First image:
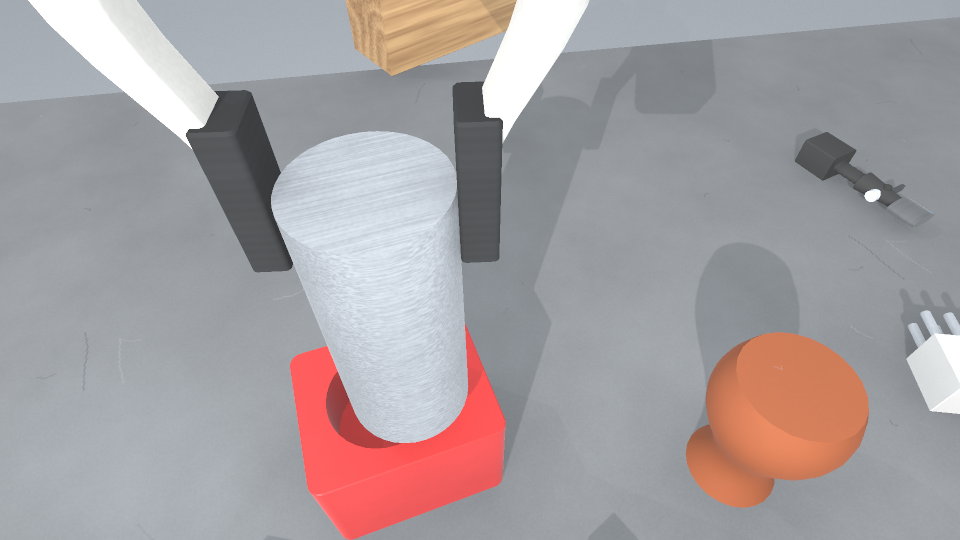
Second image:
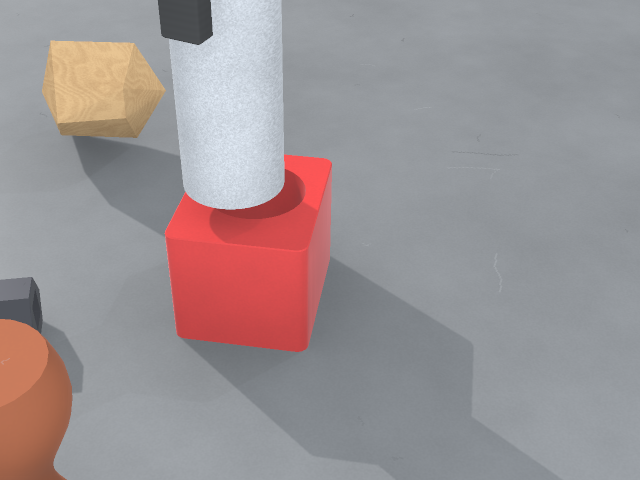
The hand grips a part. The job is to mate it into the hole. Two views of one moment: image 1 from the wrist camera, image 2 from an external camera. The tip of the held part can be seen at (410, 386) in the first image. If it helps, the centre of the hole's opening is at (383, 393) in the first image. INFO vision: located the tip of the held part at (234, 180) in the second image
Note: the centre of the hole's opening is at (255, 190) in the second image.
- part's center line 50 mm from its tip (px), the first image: (382, 263)
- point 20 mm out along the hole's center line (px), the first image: (371, 355)
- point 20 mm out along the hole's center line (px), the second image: (253, 135)
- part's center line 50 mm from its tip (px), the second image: (225, 27)
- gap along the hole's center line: 7.7 mm
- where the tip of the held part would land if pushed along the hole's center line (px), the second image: (235, 201)
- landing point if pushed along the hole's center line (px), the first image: (413, 400)
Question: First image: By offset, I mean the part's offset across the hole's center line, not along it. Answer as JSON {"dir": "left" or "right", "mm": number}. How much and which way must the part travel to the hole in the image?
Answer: {"dir": "left", "mm": 7.4}
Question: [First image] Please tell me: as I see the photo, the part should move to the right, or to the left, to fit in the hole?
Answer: To the left
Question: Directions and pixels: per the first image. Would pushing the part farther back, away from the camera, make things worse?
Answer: No
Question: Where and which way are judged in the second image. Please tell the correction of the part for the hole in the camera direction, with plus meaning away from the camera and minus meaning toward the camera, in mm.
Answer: +5.9 mm
